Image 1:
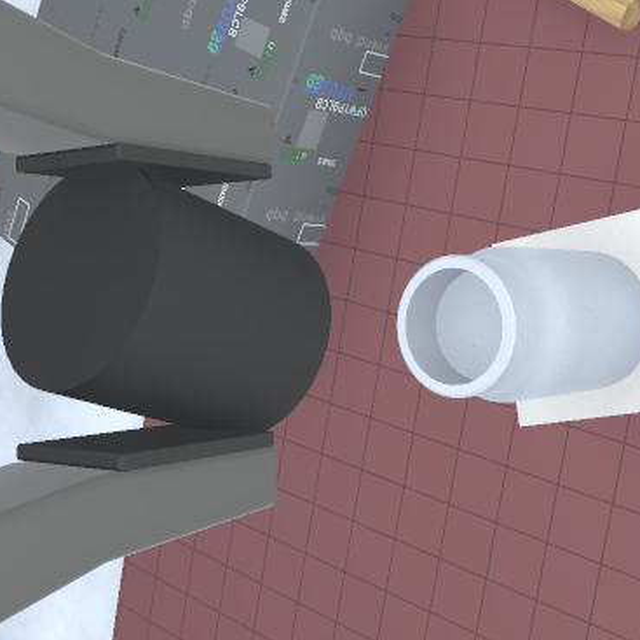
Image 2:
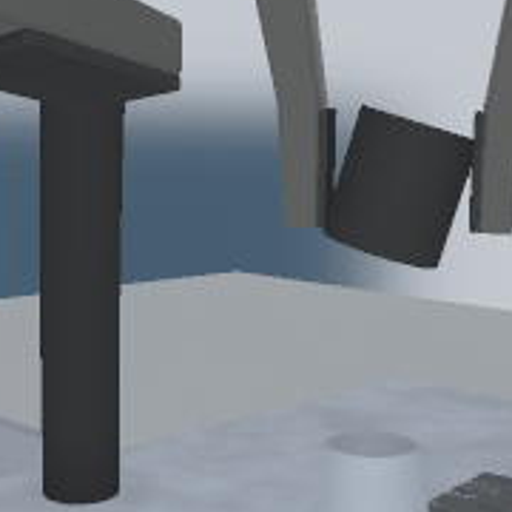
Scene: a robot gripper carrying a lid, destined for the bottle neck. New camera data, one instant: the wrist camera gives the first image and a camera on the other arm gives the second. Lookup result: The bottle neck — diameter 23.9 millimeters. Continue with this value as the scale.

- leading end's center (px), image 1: (252, 335)
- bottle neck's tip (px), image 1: (452, 326)
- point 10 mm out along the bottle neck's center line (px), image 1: (417, 328)
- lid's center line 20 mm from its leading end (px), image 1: (142, 296)
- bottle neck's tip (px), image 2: (372, 443)
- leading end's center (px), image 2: (379, 249)
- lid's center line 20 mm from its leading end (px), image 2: (406, 166)
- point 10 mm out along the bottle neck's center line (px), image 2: (373, 402)
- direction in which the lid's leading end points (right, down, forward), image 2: [-0.29, 0.93, 0.22]
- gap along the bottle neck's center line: 46.0 mm
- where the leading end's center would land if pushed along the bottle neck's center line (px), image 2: (372, 441)
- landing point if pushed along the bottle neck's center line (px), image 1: (442, 326)

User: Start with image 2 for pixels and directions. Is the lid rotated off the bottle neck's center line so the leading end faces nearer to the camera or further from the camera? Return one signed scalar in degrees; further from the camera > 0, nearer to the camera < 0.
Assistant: +0.8

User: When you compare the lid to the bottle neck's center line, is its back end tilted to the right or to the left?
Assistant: right

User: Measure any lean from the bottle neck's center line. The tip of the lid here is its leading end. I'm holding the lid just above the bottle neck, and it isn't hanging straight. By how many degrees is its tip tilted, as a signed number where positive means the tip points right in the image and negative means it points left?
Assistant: -15.8°

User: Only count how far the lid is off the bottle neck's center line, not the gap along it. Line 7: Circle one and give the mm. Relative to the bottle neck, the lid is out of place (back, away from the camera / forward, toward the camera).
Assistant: Back, away from the camera, 2.1 mm

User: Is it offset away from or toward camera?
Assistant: Away

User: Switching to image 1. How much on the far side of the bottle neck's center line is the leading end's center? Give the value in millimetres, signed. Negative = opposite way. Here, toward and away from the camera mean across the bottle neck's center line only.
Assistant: +2.1
